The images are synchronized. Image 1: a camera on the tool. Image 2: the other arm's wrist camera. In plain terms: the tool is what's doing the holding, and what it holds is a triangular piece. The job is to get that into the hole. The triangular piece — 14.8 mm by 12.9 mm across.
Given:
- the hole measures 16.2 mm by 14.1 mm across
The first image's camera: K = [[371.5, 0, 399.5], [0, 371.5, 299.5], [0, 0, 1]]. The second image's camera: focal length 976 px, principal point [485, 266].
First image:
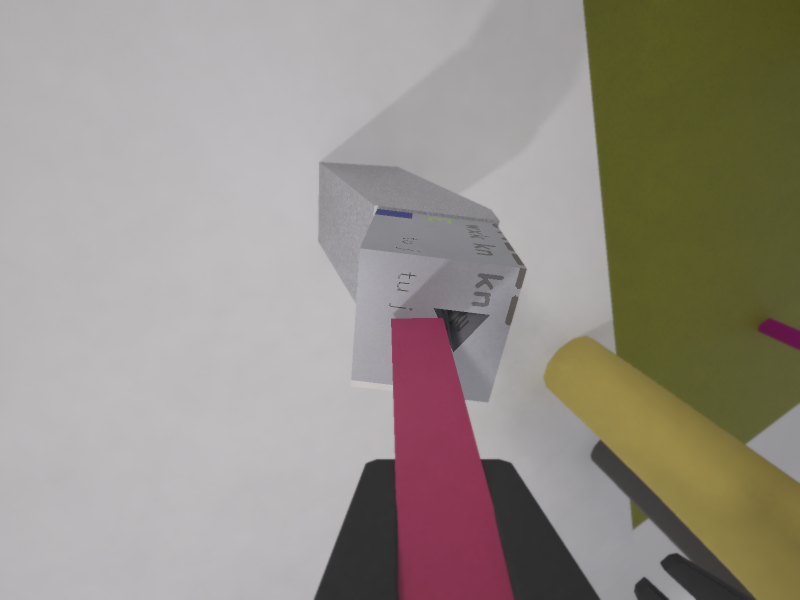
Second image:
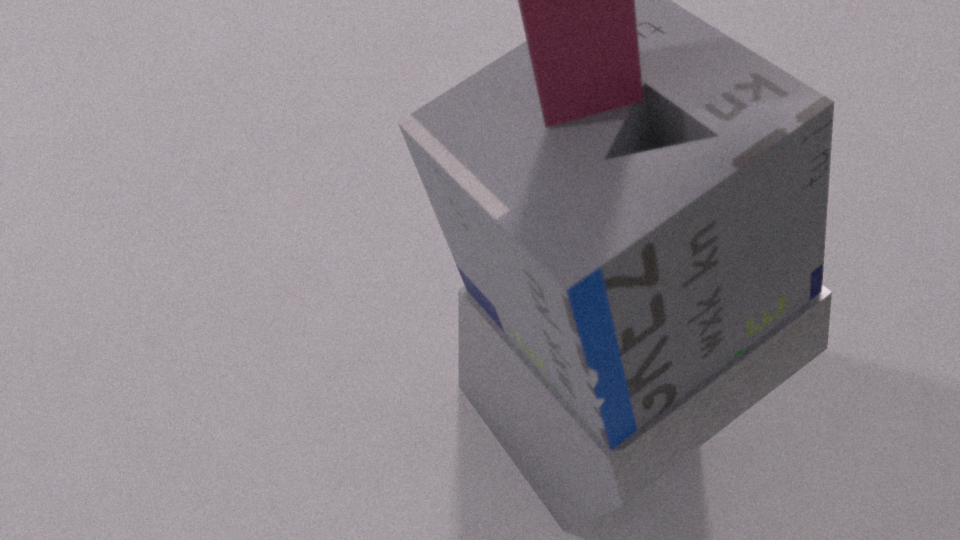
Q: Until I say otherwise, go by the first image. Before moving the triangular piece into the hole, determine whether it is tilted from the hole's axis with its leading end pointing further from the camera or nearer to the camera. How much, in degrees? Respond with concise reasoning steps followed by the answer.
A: Leading end at [416, 330]
50 mm back along its center line: [438, 489]
If it were straight, that would be at [414, 484]
The difference has a component of 7.0 px further from the camera
At about 3.92 px/mm, that's 7.0 / 3.92 = 1.8 mm
Its tail end leans asin(1.8 / 50) = 2° that way, so its leading end points nearer to the camera
=> 2 degrees nearer
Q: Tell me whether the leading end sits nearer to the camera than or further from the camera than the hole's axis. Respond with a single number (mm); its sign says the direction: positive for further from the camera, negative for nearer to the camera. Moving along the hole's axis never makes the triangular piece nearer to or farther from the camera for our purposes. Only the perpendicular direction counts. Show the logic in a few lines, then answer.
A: The first image: leading end at [416, 330], hole at [459, 325]
The second image: leading end at [587, 94], hole at [655, 125]
Let g be the gap along the axis, d the offset away from the first image's camera, and s the offset to the right in the first image
s ≈ -12.3 mm
In the first image it looks -0.6 mm out along the axis: 0.52 g + 0.85 d + 0.09 s = -0.6
In the second image it looks 6.1 mm out along the axis: 0.71 g - 0.52 d - 0.47 s = 6.1
Solving: g = 0.6 mm, d = 0.2 mm
=> 0.2
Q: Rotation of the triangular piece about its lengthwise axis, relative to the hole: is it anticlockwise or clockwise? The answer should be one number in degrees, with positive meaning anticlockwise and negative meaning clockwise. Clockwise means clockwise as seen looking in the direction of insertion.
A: 6
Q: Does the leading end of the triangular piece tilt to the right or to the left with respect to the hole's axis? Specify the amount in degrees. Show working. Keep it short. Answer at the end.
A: Leading end at [416, 330]
50 mm back along its center line: [438, 489]
If it were straight, that would be at [414, 484]
The difference has a component of 23.1 px to the right
At about 5.84 px/mm, that's 23.1 / 5.84 = 4.0 mm
Its tail end leans asin(4.0 / 50) = 5° that way, so its leading end points to the left
=> 5 degrees left
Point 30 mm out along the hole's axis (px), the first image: [472, 396]
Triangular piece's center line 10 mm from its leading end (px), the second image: [579, 45]
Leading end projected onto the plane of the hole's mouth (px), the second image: [587, 97]
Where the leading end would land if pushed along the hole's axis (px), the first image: [416, 329]
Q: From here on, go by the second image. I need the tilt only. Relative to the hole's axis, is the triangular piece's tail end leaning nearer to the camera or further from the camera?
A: Nearer
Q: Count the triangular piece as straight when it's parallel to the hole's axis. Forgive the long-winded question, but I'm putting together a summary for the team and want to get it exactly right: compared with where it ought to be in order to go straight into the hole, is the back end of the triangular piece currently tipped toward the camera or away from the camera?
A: Toward
